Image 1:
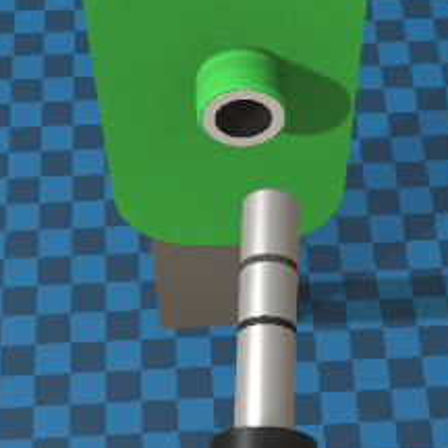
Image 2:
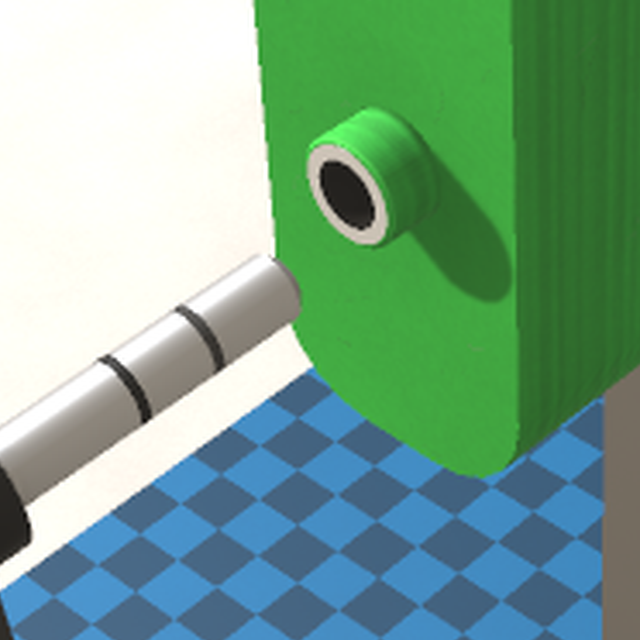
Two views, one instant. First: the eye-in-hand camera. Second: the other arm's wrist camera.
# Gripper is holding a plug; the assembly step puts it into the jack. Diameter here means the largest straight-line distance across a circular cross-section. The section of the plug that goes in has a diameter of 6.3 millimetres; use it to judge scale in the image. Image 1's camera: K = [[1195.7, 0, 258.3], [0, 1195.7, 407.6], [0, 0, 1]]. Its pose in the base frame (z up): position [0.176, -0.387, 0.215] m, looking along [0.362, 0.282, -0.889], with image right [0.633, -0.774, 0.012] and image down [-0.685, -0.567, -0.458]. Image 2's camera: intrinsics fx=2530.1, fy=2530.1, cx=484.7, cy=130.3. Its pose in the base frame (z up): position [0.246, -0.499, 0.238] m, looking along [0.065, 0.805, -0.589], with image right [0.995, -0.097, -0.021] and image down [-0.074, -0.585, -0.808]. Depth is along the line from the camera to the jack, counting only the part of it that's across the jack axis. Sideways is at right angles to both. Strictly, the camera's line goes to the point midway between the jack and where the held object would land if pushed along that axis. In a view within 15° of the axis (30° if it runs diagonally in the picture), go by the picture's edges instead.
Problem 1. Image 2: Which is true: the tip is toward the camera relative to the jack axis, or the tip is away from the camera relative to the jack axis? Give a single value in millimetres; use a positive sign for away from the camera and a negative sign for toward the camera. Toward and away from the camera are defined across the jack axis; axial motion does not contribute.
-0.7
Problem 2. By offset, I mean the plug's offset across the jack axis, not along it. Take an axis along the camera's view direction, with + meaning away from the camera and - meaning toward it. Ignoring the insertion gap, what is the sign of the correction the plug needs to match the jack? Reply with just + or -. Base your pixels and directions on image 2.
+
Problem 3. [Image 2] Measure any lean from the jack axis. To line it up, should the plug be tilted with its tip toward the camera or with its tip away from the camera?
Tilt it 7° with its tip away from the camera.
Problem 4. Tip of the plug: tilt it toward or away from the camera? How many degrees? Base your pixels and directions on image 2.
Away, 7°
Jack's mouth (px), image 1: (243, 118)
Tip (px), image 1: (270, 197)
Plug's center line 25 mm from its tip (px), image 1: (264, 401)
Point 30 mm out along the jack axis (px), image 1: (253, 341)
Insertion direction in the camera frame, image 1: [-0.04, -0.89, 0.46]
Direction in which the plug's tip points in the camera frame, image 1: [0.03, -0.93, 0.37]
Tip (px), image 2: (284, 280)
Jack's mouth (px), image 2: (347, 194)
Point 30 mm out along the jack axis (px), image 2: (74, 370)
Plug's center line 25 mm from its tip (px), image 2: (39, 447)
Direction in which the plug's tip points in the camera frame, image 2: [0.72, -0.49, 0.48]
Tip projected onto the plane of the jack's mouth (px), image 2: (371, 223)
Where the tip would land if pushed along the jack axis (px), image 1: (266, 127)
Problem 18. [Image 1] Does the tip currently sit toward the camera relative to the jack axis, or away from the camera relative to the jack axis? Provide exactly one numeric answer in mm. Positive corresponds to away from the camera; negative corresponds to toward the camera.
1.8
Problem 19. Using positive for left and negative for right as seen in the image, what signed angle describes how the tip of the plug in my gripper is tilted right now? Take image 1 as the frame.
-4°
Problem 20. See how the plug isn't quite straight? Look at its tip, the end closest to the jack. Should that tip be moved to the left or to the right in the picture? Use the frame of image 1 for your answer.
Left
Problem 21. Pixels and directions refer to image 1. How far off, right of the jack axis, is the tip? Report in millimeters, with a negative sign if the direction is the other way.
2.7
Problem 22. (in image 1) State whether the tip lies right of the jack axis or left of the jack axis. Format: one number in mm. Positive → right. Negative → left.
2.7
